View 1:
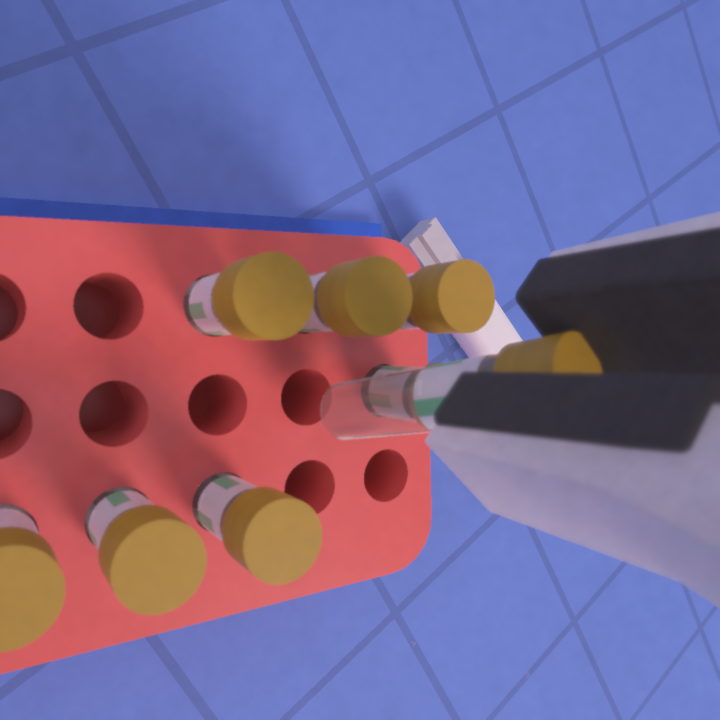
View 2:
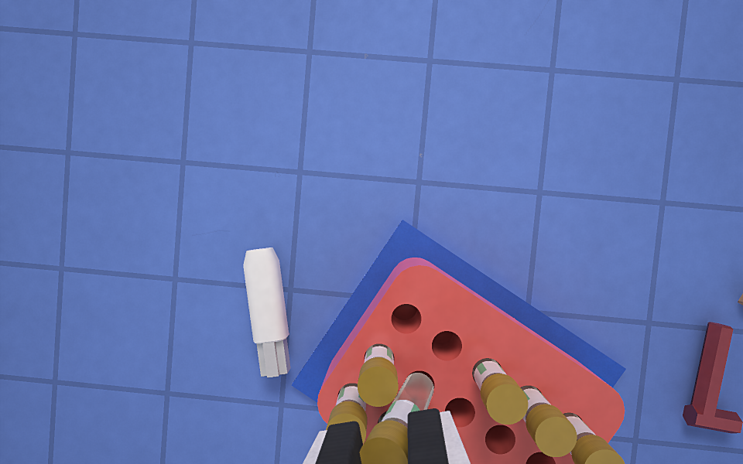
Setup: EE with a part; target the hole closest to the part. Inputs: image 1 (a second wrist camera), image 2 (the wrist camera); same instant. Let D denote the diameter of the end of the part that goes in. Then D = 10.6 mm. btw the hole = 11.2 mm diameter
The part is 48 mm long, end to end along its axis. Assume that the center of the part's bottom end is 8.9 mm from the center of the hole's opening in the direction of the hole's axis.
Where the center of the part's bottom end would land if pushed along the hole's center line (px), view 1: (317, 407)
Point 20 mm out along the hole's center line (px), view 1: (359, 405)
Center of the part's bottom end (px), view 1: (340, 411)

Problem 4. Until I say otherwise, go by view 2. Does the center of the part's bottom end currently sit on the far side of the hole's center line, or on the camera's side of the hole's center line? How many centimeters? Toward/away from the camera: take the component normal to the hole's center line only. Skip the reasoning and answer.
0.3 cm to the camera's side

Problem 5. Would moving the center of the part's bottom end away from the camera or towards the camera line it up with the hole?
Away
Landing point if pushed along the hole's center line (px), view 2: (417, 377)
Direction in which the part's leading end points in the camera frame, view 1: [-0.66, 0.14, 0.74]
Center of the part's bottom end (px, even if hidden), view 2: (419, 386)

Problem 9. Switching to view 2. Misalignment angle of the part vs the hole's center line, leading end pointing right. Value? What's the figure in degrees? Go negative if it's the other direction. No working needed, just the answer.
+15

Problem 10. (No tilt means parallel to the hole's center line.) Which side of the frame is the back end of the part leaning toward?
Left
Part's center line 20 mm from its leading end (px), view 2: (407, 411)
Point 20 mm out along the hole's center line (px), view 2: (424, 409)
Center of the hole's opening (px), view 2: (419, 385)
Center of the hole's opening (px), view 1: (306, 397)
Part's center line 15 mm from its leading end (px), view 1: (397, 403)
